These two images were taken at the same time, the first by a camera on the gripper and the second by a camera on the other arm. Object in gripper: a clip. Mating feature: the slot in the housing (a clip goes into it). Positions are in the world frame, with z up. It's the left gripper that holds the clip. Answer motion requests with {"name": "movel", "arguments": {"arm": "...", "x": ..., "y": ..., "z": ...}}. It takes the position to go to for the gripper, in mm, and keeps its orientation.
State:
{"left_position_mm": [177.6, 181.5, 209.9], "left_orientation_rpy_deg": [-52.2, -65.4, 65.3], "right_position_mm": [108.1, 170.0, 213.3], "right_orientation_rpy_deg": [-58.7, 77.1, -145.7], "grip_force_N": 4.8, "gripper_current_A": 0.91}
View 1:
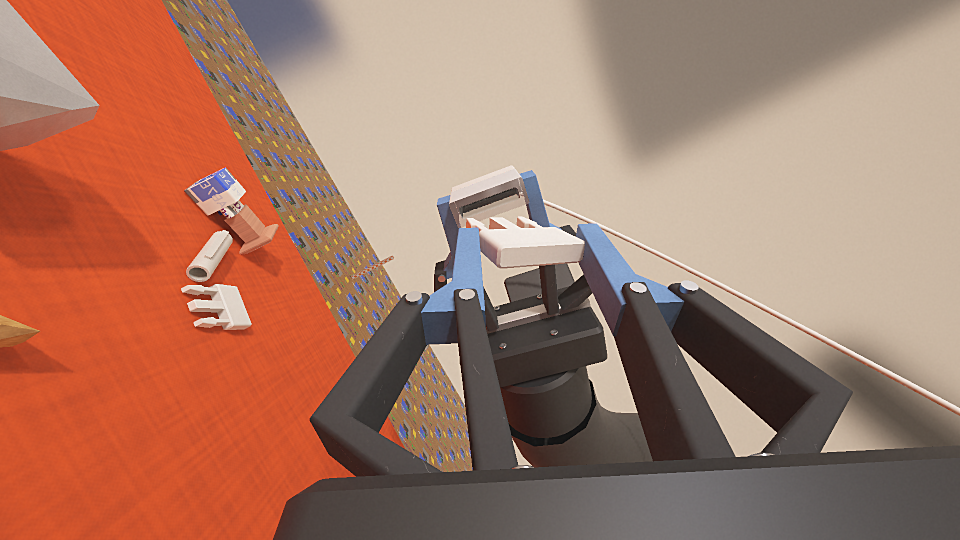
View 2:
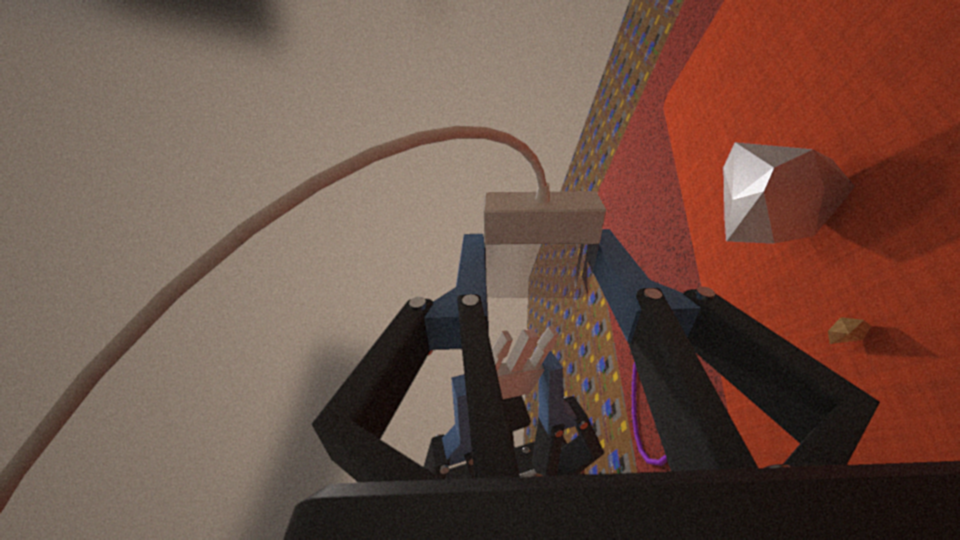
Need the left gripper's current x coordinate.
177.6 mm
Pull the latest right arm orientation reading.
[-58.7, 77.1, -145.7]
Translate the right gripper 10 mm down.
{"name": "movel", "arguments": {"arm": "right", "x": 108.1, "y": 170.0, "z": 203.3}}
